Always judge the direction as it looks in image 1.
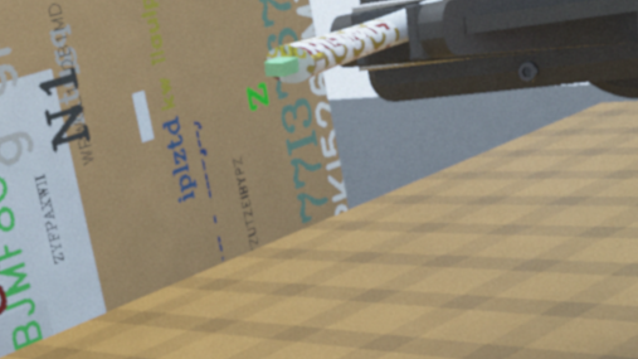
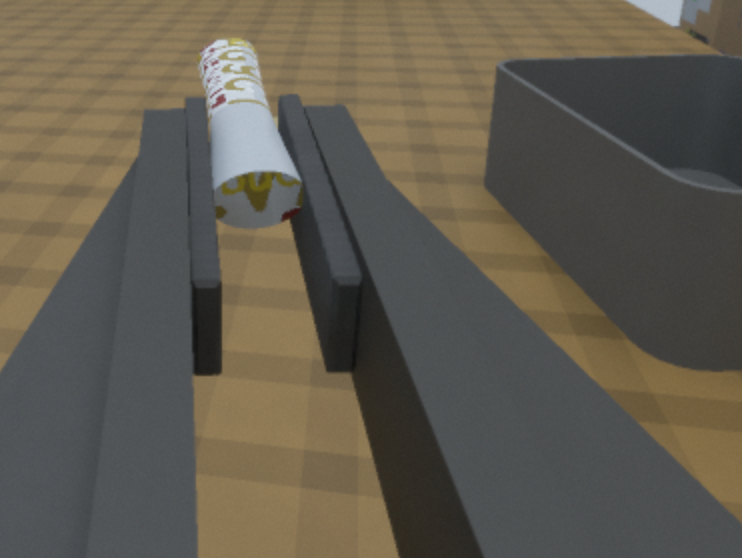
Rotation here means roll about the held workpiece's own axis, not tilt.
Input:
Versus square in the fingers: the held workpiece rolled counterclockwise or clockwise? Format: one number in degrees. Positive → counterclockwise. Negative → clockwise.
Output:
-7
